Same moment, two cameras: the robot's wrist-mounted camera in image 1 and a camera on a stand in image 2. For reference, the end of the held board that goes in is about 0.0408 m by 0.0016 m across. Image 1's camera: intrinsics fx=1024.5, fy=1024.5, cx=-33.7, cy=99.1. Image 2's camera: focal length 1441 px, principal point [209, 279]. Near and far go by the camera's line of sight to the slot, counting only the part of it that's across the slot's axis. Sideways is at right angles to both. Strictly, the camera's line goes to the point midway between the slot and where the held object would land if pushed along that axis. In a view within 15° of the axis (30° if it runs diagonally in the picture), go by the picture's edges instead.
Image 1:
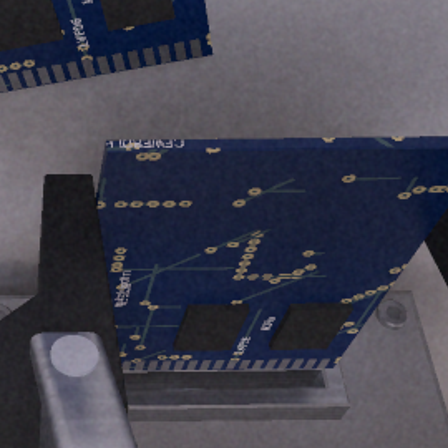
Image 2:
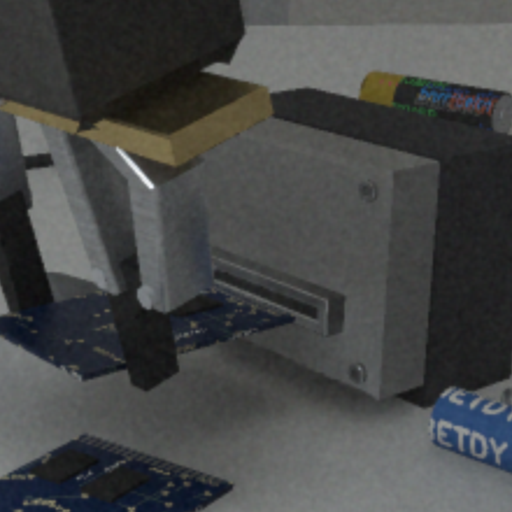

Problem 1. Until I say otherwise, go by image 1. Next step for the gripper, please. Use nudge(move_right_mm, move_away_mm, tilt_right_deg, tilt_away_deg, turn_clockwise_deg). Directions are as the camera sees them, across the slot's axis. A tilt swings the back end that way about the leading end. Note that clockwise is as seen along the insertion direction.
nudge(-0.2, 0.3, 0, 0, 0)
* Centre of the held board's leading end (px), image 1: [199, 365]
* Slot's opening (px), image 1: [192, 378]
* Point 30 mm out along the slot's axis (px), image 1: [229, 295]
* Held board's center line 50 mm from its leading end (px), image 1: [274, 196]
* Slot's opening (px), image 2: [257, 291]
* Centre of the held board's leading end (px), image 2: [238, 295]
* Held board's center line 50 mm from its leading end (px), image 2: [69, 338]
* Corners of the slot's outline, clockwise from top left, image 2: [203, 265], [316, 309], [316, 320], [203, 275]
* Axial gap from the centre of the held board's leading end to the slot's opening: 6.2 mm
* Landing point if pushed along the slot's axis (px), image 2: [257, 290]
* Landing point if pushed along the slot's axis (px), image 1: [192, 380]
